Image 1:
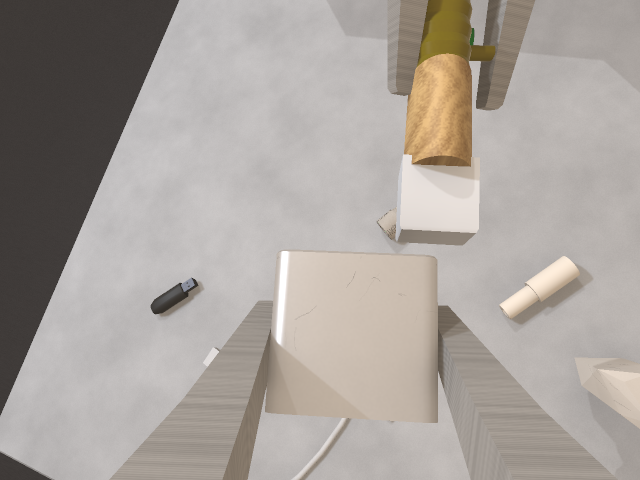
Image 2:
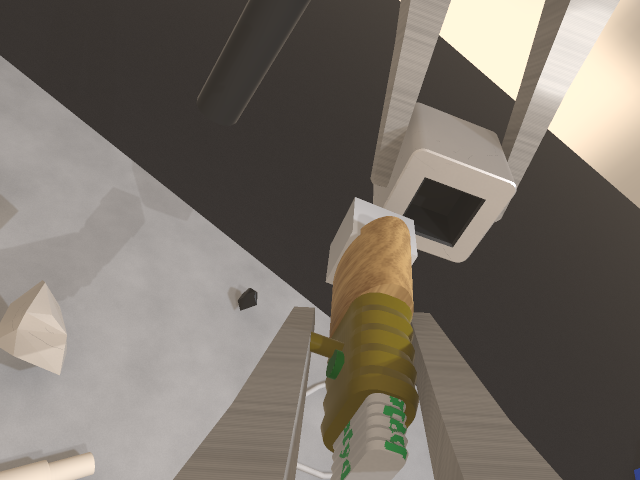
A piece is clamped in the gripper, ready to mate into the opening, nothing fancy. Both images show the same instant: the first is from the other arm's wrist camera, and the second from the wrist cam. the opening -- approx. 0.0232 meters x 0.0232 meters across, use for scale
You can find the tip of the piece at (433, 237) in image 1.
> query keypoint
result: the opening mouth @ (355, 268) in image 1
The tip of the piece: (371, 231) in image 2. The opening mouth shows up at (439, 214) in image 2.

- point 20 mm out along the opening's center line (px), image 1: (358, 203)
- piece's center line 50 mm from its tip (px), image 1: (438, 89)
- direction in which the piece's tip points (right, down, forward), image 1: [-0.07, 0.98, -0.17]
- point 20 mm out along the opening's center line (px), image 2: (444, 247)
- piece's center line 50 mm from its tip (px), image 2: (369, 326)
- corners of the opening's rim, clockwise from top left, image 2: (425, 179), (482, 200), (451, 245), (398, 226)
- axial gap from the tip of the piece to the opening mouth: 12.7 mm
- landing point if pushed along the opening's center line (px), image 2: (371, 211)
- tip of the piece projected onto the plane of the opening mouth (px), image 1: (433, 277)
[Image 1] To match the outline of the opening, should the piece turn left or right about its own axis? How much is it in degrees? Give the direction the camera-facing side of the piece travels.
right, 1°
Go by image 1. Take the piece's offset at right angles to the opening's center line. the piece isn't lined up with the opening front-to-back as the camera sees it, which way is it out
back, away from the camera
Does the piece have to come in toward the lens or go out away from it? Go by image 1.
in
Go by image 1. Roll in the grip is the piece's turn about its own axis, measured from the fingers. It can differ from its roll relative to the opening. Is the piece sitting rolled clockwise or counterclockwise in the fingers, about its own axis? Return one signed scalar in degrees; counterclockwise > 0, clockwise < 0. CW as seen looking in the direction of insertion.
-21
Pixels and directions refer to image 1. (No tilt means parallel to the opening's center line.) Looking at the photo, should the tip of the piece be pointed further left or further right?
It should be pointed further right.
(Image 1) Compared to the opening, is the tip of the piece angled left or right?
Left.
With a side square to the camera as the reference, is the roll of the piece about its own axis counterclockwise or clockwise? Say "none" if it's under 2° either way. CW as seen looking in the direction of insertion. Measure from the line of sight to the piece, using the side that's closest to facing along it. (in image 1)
counterclockwise
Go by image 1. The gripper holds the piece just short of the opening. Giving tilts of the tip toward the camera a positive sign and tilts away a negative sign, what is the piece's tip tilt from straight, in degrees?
-4°
